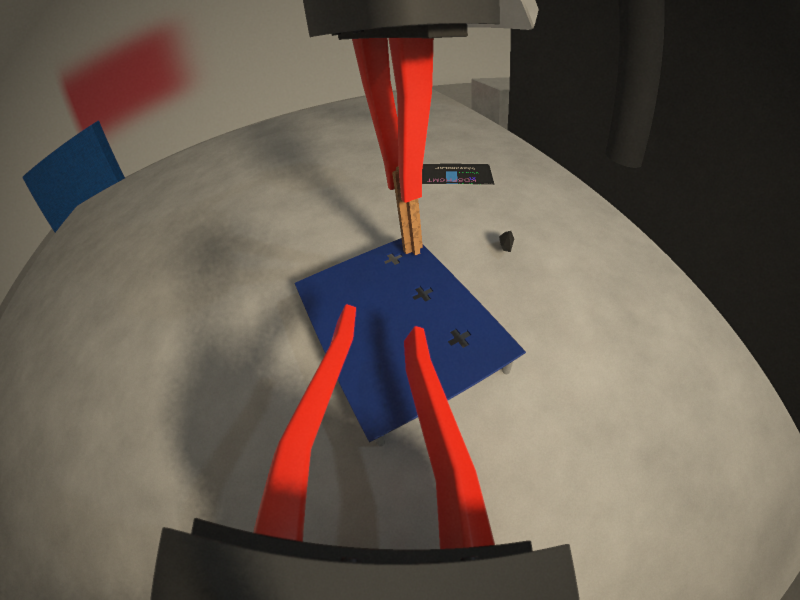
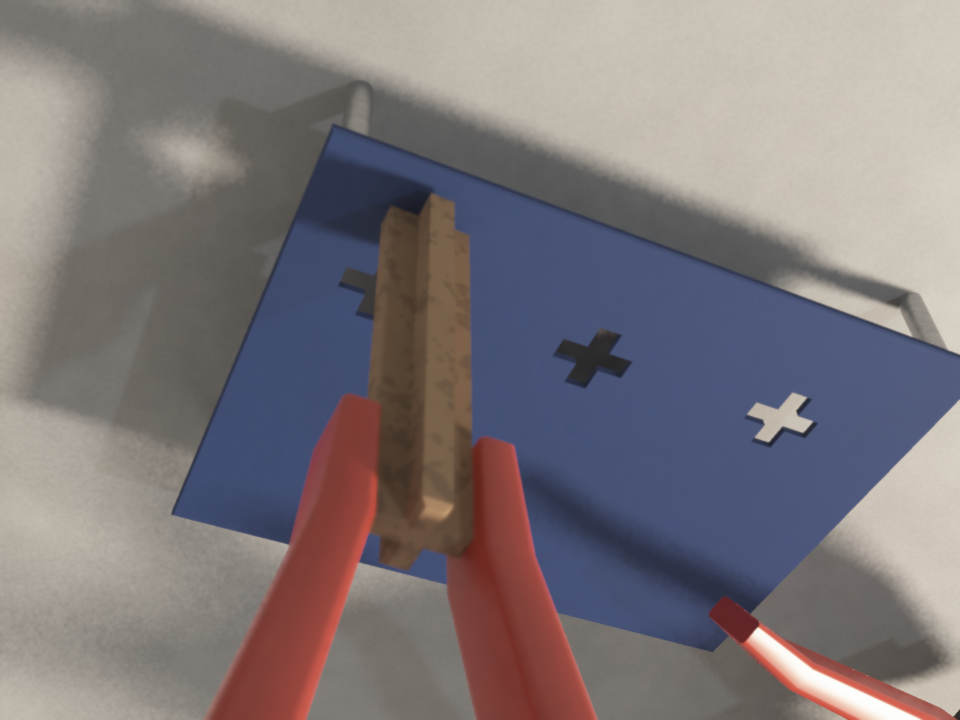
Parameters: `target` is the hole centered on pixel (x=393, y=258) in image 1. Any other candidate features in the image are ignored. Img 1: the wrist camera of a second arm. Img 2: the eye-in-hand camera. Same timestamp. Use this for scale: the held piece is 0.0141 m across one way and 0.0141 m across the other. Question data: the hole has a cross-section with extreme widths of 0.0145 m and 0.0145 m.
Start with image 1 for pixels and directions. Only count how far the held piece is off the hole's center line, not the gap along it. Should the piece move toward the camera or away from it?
toward
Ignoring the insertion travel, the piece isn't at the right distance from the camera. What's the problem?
It's too far from the camera.
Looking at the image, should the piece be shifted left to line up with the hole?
Yes
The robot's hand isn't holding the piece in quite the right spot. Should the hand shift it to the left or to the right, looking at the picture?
It should shift it to the left.
